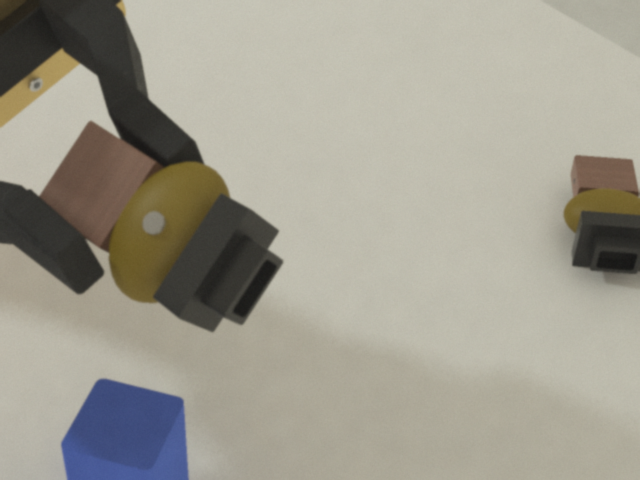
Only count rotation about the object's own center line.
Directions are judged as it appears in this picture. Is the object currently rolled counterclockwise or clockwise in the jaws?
counterclockwise
